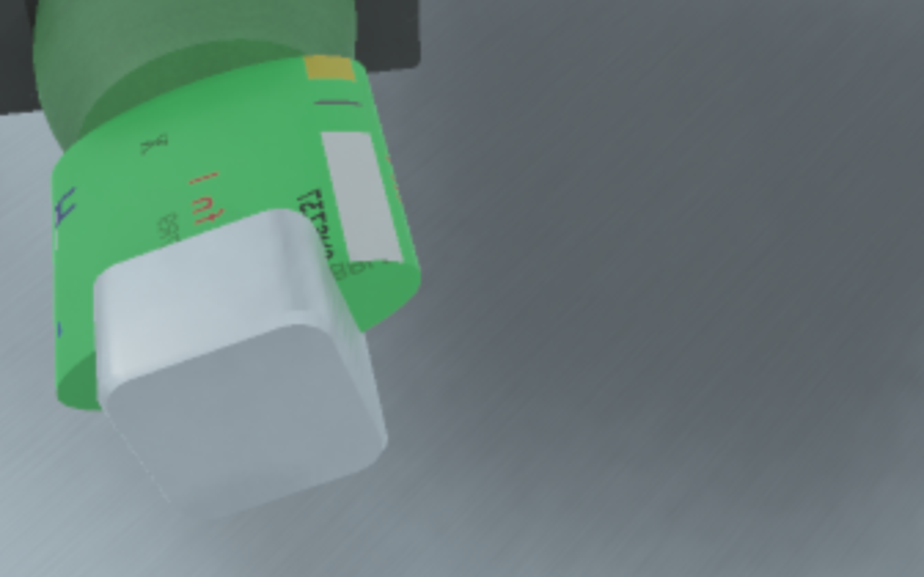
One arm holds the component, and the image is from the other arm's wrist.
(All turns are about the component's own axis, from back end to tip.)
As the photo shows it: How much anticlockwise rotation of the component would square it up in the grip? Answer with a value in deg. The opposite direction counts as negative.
-15.9
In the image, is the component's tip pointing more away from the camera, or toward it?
Toward
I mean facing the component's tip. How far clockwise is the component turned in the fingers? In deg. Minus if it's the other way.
-15.9
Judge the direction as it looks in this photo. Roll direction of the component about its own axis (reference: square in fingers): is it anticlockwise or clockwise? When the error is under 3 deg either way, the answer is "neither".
Anticlockwise
